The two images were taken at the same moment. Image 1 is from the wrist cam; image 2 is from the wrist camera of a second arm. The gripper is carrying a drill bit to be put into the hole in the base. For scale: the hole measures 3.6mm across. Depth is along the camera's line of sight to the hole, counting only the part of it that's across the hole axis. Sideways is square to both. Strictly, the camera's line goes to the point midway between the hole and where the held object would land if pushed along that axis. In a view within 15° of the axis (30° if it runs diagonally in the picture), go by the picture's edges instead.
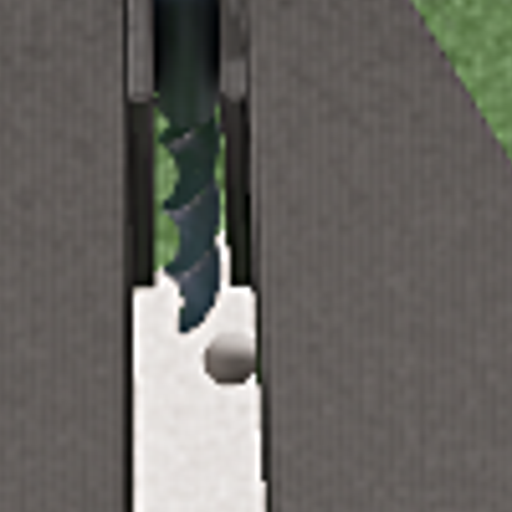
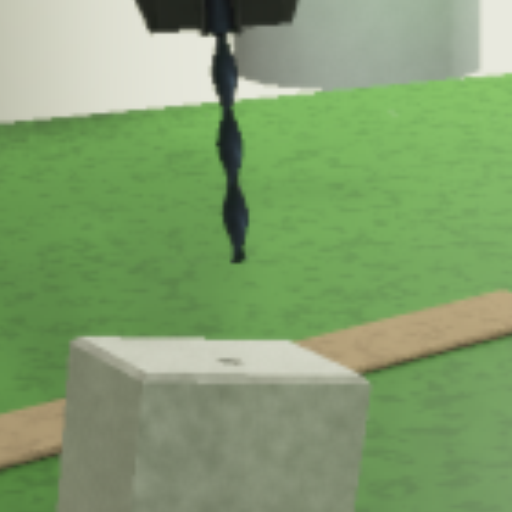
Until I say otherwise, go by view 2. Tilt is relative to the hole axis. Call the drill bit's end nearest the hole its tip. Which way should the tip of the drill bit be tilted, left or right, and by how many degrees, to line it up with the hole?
Left, 11 degrees
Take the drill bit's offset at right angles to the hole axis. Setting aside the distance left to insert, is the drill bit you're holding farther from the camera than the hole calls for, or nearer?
Farther
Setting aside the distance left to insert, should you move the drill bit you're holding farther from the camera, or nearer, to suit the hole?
Nearer
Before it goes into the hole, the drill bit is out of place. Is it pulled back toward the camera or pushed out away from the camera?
Pushed out
